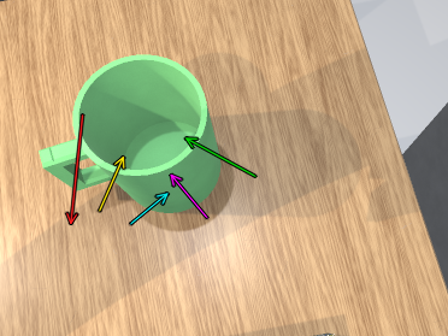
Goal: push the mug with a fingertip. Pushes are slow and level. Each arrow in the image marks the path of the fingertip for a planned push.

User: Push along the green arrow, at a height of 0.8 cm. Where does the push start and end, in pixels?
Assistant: From (255, 176) to (186, 138)

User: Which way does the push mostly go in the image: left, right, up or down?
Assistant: left

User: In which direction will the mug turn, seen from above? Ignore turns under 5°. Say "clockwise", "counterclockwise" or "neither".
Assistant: counterclockwise
